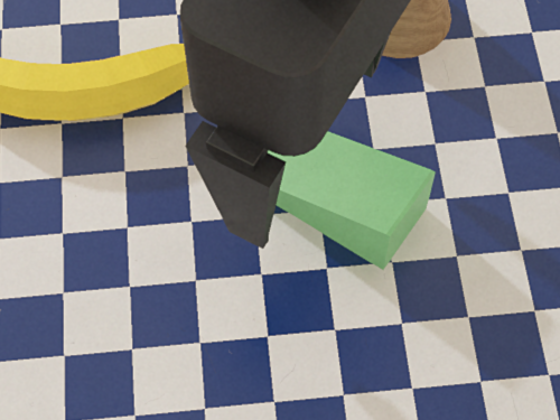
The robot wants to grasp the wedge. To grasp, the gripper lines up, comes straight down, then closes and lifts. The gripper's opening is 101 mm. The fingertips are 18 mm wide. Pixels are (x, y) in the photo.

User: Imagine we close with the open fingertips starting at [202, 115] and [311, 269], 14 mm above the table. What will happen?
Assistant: It slips out as the fingers close.
